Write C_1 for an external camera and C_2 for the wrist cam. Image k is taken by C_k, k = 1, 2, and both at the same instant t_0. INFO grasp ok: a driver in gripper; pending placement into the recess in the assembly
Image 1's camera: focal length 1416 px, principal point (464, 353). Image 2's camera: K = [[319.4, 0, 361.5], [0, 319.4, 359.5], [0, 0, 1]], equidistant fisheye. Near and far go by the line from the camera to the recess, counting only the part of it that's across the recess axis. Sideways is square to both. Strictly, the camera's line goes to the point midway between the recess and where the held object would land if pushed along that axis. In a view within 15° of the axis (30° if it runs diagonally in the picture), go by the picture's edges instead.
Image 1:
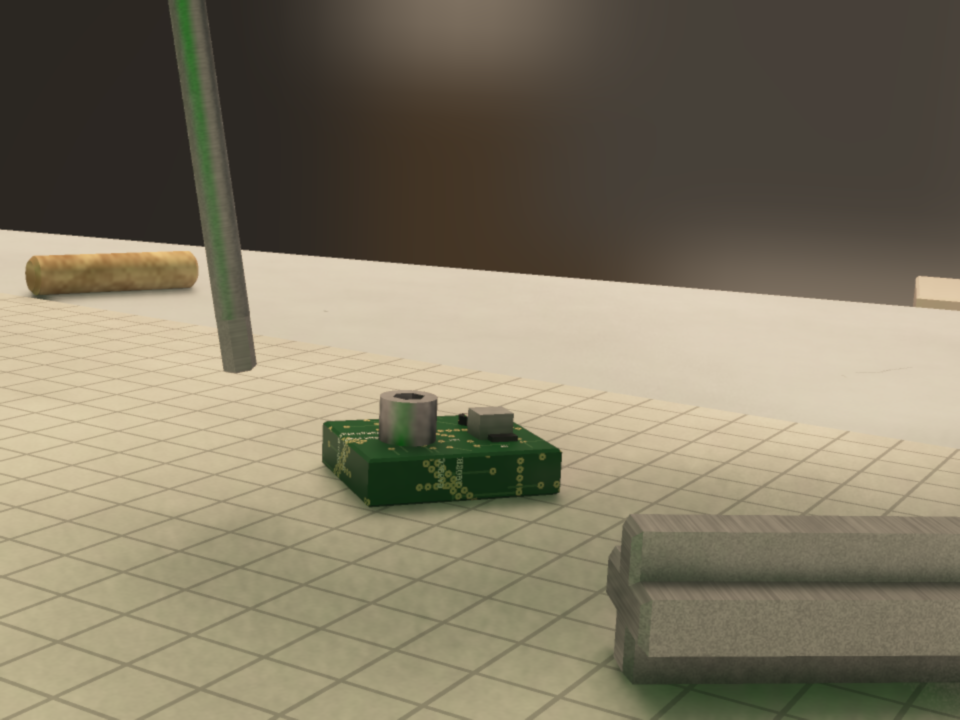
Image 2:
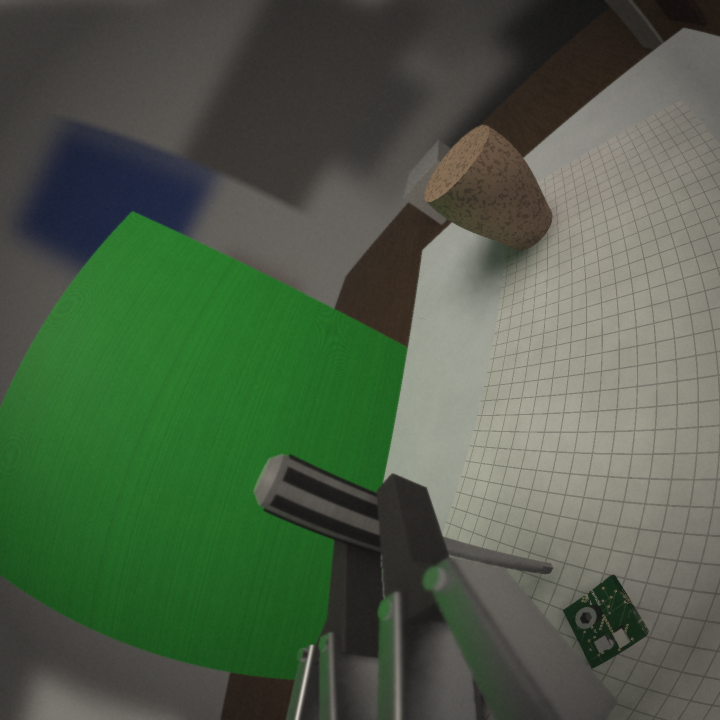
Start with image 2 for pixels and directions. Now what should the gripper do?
Swing the driver's rear end 9 degrees down in the image and 3 degrees towards the camera, pivoting on its tip. Move the driver 30.5 mm down in the image and 13.9 mm towards the camera. Then slide it straight in.
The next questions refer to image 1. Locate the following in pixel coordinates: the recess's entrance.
(408, 396)
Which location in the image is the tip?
(240, 369)
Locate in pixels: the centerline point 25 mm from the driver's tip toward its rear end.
(220, 234)
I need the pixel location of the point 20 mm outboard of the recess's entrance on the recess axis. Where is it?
(412, 294)
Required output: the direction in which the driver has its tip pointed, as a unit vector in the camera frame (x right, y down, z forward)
[0.10, 0.97, 0.23]
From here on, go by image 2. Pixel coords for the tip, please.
(548, 568)
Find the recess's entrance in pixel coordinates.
(585, 618)
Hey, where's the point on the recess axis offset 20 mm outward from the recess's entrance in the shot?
(568, 625)
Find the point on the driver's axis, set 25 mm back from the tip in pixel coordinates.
(519, 563)
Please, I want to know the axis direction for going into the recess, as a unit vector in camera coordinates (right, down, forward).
[0.85, 0.41, 0.33]
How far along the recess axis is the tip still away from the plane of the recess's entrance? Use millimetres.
6.7 mm
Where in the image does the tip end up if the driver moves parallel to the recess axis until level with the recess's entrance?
(554, 568)
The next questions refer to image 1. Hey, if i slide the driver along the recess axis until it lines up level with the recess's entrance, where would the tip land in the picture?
(240, 405)
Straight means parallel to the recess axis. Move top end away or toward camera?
away
